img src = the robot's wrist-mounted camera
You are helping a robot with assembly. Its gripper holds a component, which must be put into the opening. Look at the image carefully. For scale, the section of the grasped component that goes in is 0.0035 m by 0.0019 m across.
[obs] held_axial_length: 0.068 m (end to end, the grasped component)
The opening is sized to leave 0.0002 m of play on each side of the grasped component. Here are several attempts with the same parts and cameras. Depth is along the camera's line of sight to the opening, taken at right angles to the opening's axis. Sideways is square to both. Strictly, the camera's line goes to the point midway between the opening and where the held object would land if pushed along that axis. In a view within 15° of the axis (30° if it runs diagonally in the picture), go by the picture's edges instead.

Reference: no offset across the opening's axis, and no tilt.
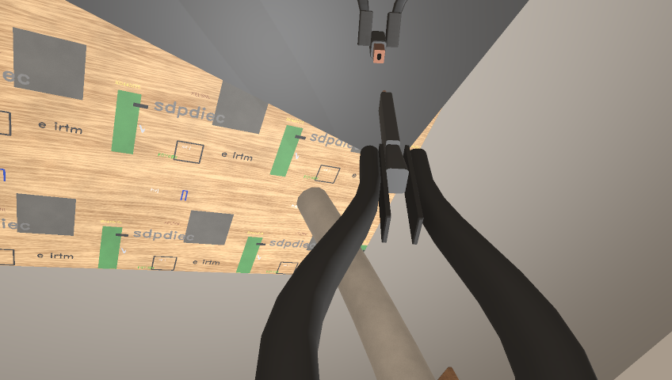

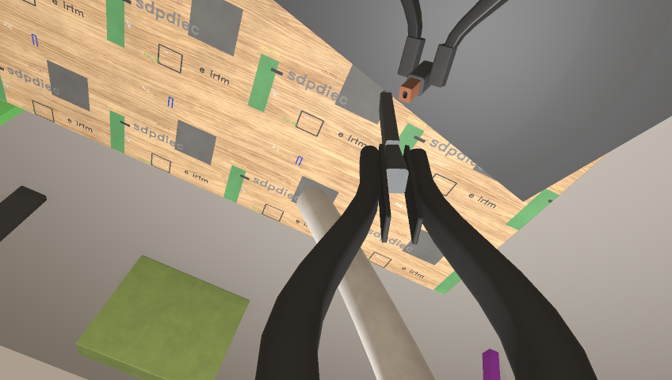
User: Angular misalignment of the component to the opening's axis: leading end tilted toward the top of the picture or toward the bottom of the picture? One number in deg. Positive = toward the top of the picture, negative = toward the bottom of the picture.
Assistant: 22
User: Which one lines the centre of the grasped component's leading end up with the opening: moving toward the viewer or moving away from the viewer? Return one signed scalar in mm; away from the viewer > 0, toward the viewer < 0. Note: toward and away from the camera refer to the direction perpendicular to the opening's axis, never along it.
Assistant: -2.9
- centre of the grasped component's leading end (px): (384, 93)
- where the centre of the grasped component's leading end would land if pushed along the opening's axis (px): (391, 87)
